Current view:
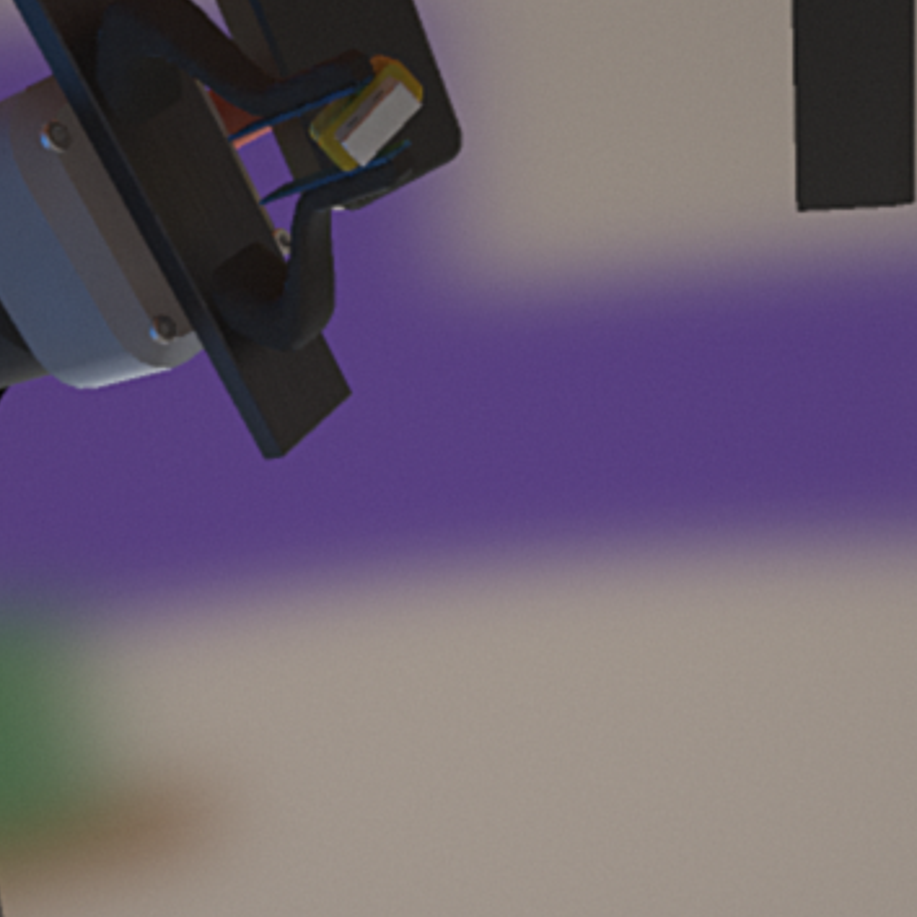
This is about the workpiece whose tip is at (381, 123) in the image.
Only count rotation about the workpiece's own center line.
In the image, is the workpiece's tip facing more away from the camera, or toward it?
Toward

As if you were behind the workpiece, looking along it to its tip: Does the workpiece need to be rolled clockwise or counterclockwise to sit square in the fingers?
Counterclockwise
